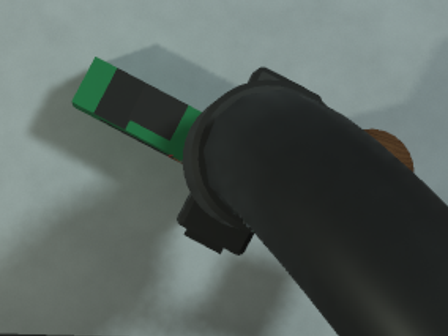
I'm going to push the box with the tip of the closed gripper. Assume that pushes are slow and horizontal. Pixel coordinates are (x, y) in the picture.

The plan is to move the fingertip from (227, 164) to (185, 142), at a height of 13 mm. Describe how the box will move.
It slides along with almost no turn.
